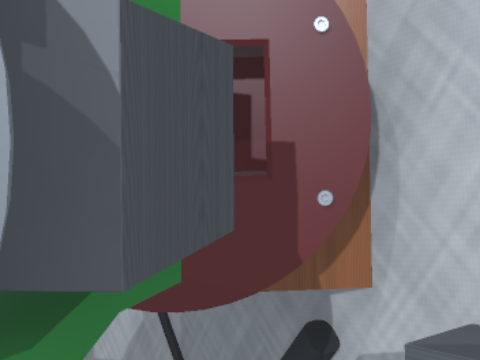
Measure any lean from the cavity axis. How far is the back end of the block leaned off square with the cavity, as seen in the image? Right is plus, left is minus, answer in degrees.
-8°
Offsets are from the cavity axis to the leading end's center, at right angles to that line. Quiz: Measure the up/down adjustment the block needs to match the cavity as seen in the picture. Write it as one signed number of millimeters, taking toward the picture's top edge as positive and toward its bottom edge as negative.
+8.5 mm
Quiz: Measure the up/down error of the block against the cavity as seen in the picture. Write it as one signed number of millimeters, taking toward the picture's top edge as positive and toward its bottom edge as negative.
-8.5 mm
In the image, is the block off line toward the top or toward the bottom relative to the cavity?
Toward the bottom
